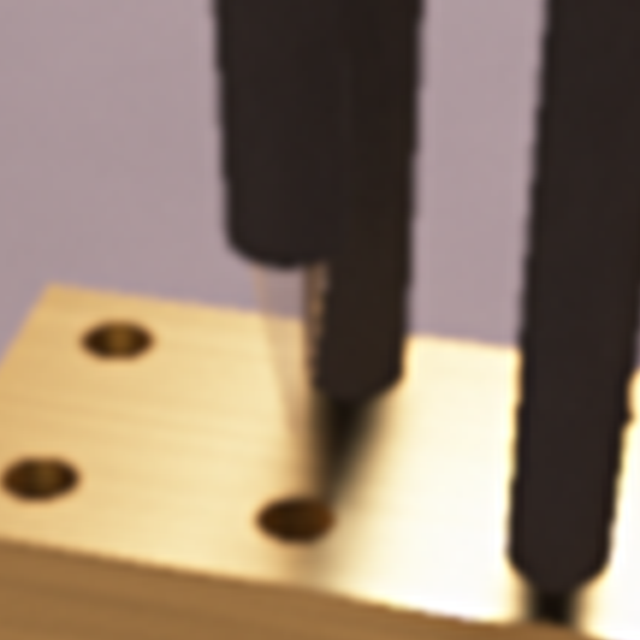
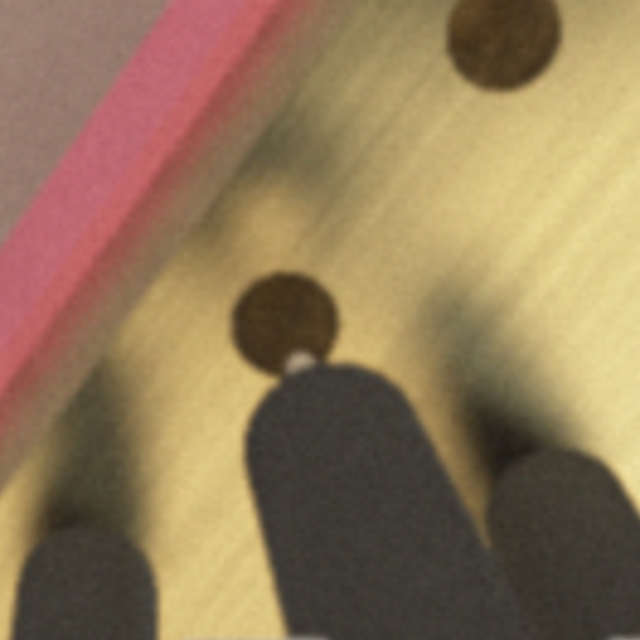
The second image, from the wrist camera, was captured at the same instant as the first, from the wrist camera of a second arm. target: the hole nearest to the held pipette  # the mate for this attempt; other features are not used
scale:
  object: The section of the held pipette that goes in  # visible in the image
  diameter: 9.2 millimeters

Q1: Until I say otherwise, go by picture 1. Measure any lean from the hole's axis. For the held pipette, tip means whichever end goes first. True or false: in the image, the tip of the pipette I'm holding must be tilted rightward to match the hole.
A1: False

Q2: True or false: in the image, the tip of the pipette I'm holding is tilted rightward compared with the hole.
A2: True

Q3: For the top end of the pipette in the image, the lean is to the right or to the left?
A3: left
